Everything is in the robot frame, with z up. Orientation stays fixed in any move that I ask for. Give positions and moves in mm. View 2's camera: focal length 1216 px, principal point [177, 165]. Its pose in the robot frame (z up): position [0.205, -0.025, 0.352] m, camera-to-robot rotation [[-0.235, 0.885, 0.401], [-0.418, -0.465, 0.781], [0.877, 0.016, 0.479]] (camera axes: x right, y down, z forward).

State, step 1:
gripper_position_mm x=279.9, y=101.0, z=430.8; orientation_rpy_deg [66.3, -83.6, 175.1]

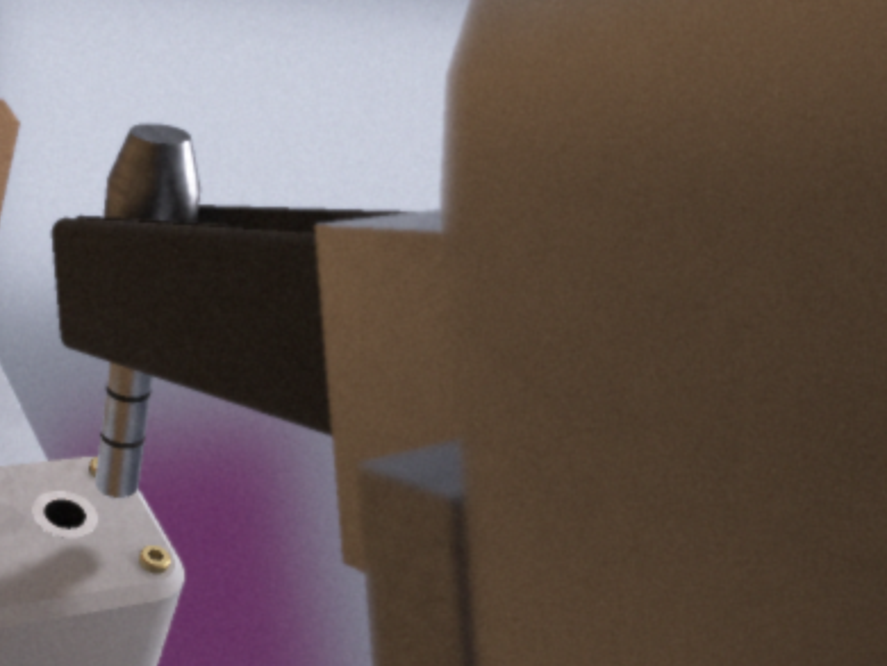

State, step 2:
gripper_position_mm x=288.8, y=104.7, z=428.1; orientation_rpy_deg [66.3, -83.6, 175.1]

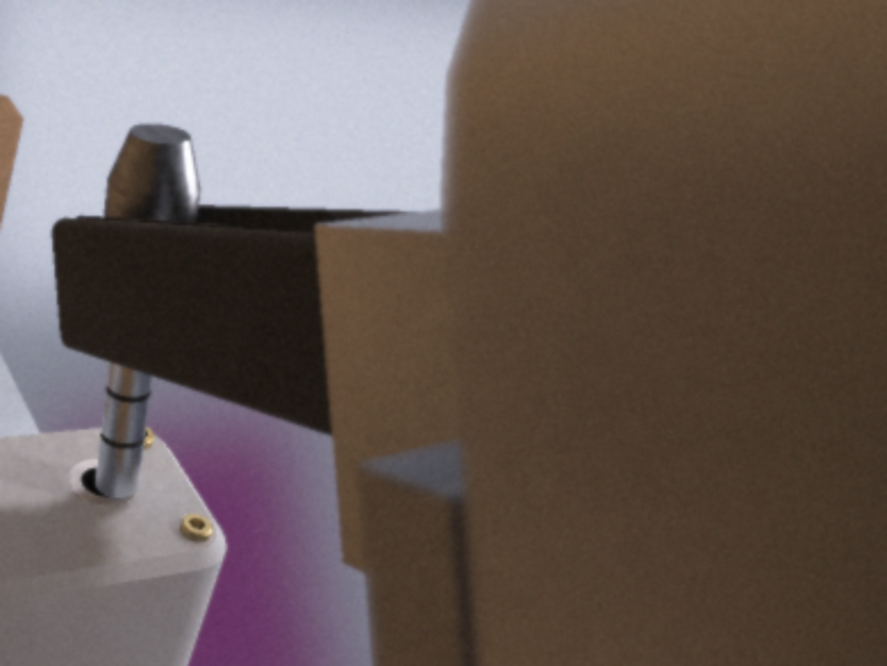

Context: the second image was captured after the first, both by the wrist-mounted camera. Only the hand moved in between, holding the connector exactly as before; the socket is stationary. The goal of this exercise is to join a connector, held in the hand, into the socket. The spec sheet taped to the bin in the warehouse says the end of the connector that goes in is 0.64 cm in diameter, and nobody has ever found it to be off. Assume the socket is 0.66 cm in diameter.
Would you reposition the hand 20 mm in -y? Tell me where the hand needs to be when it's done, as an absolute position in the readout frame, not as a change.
x=288.8, y=84.7, z=428.1
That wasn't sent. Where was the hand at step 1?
x=279.9, y=101.0, z=430.8
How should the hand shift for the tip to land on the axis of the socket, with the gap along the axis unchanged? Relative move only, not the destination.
x=0.0, y=2.4, z=-1.1
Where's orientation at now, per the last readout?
[66.3, -83.6, 175.1]
